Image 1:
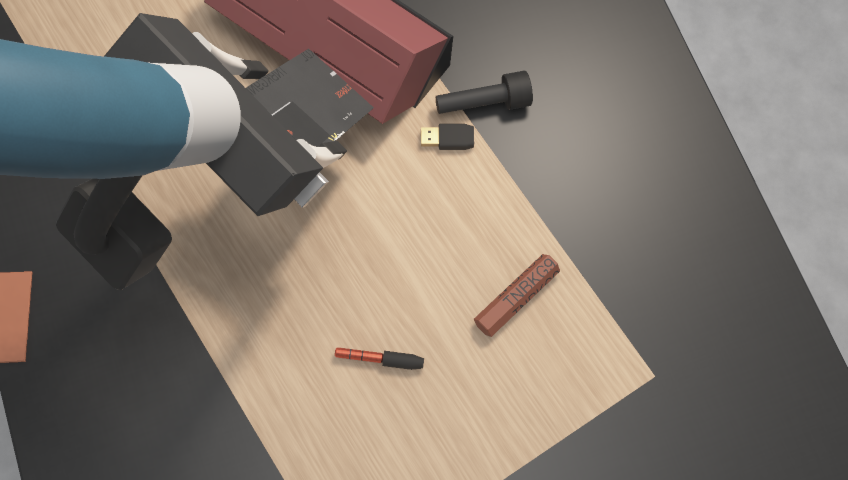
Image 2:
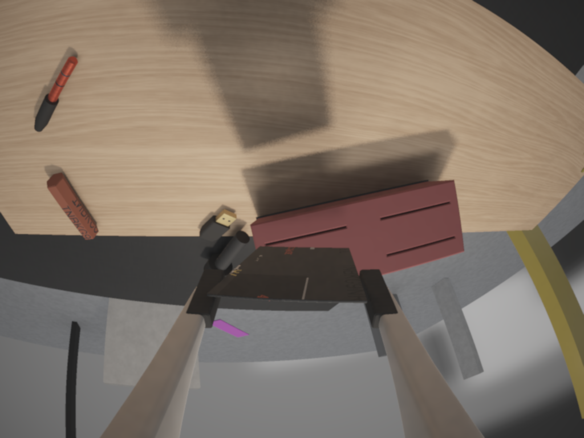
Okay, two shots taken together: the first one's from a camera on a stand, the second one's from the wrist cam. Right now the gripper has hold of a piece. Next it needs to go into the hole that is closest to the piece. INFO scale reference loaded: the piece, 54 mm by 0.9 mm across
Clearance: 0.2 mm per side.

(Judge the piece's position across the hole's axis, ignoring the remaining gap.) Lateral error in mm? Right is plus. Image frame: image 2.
-1.9 mm

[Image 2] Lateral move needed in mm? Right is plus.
1.9 mm

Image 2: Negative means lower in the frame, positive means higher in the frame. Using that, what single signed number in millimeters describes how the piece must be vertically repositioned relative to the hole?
+4.9 mm

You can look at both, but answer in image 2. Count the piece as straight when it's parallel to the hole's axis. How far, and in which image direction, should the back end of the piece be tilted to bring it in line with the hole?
6° to the right

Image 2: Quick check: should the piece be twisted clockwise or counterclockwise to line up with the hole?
counterclockwise

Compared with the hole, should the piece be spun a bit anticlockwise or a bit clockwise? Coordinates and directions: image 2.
anticlockwise
